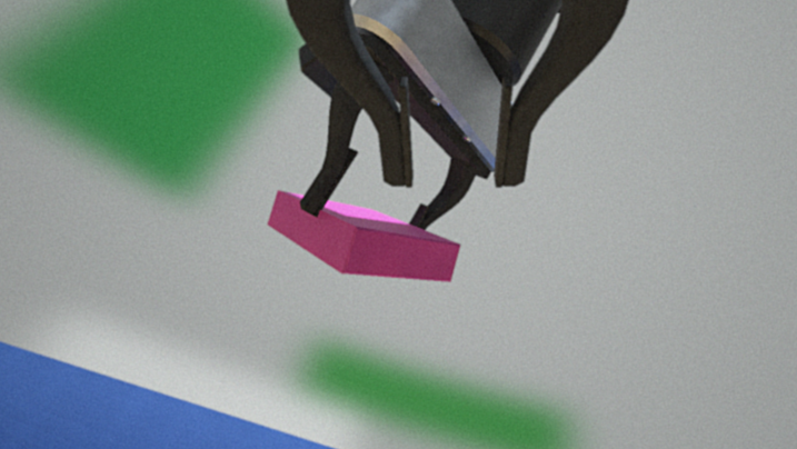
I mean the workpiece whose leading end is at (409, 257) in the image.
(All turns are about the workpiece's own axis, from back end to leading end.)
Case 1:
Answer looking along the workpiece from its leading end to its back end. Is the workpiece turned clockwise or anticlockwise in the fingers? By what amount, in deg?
16° anticlockwise
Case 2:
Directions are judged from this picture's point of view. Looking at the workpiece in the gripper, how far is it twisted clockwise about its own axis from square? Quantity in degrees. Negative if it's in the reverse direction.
-16
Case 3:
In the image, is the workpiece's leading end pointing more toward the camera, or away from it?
toward
